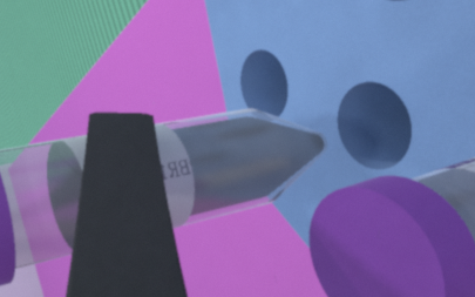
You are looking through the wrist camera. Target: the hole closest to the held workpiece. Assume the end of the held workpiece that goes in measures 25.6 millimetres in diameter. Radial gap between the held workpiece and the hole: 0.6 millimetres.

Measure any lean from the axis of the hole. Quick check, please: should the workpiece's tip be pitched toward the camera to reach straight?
Yes
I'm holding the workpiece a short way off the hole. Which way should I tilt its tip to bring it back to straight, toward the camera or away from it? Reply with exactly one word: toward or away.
toward
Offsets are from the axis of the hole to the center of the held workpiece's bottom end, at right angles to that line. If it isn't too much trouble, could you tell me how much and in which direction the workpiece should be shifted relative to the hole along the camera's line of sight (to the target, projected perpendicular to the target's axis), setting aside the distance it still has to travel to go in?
2 mm away from the camera
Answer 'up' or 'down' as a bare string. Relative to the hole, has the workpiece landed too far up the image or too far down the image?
down
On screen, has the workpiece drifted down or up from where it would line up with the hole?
Down
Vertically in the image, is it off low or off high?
Low
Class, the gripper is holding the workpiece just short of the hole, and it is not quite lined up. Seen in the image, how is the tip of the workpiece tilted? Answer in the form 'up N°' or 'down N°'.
down 2.8°
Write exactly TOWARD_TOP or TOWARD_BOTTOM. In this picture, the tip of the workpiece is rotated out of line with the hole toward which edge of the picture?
TOWARD_BOTTOM
